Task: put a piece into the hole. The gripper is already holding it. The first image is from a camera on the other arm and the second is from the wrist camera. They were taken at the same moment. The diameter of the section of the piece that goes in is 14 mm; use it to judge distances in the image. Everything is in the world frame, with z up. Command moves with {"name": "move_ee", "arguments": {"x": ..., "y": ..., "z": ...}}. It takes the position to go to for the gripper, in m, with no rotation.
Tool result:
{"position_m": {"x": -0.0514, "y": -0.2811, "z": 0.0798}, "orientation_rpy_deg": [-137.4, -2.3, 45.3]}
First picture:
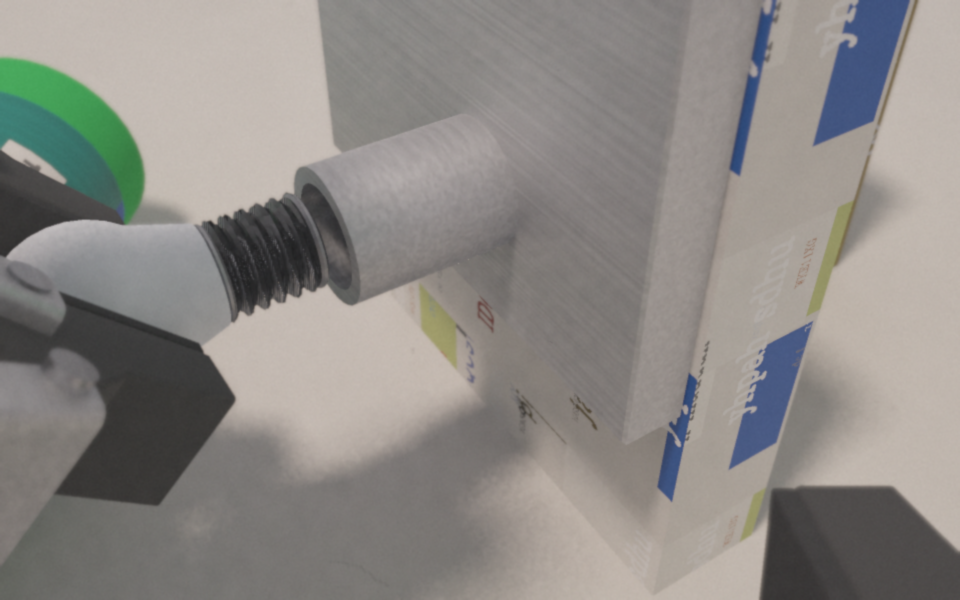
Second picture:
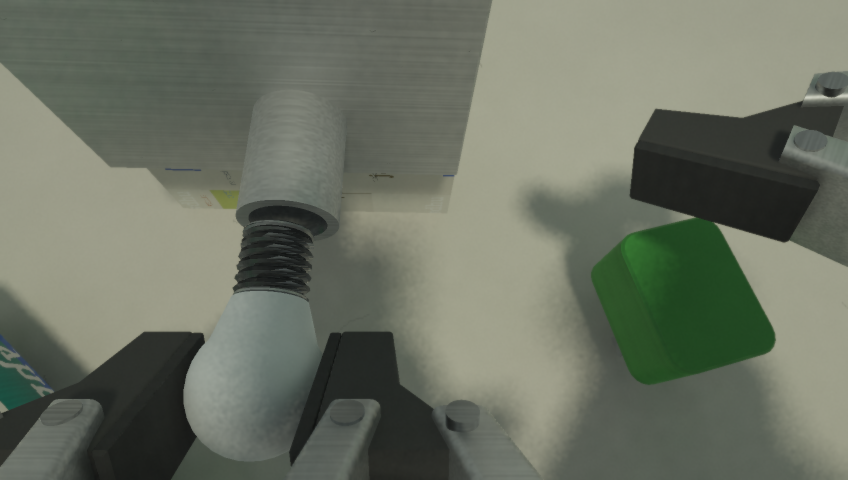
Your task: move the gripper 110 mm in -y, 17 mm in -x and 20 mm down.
{"name": "move_ee", "arguments": {"x": -0.0684, "y": -0.3911, "z": 0.0598}}
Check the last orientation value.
[-137.4, -2.3, 45.3]
